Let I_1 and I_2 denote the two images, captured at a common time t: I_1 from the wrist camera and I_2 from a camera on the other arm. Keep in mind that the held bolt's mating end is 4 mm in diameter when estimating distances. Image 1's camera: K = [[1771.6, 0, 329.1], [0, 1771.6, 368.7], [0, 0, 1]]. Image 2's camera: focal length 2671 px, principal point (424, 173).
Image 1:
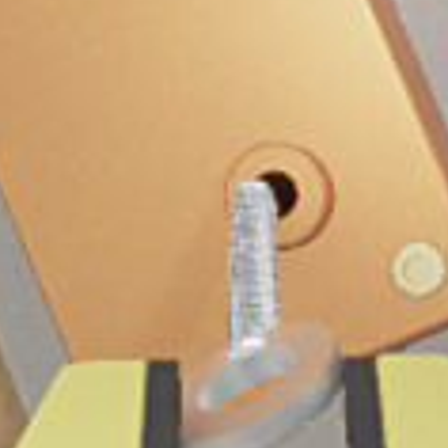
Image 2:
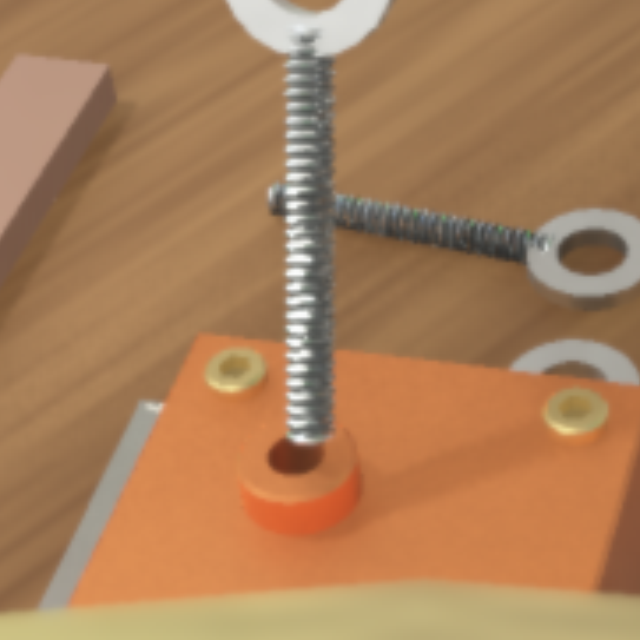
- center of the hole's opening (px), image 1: (274, 195)
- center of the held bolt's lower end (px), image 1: (252, 199)
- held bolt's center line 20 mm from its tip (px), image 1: (253, 291)
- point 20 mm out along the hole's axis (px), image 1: (221, 182)
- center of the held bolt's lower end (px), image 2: (310, 437)
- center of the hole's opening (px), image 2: (296, 454)
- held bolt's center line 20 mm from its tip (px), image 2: (310, 190)
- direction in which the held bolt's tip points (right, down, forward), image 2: [-0.01, 0.98, 0.22]
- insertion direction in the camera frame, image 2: [0.10, 0.77, 0.63]
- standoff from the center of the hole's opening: 2.3 mm
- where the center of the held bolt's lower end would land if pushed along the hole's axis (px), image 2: (314, 458)
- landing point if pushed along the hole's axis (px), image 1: (258, 201)
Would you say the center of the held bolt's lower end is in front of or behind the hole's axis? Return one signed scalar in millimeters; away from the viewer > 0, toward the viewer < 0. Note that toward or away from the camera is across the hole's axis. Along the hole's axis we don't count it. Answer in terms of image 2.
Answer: -0.7
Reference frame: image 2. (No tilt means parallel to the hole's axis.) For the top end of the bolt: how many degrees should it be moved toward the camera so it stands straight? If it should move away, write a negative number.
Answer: +26°
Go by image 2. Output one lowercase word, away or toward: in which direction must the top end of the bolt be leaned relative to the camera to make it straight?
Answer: toward
